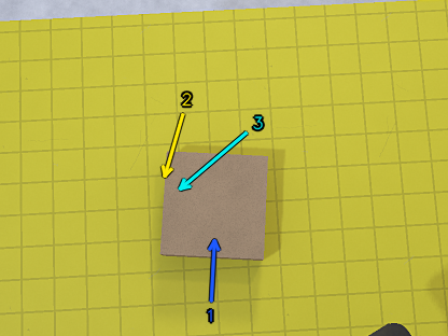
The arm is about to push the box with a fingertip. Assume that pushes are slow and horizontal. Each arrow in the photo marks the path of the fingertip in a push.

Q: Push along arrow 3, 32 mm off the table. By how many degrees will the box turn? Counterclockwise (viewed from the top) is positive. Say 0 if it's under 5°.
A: 32
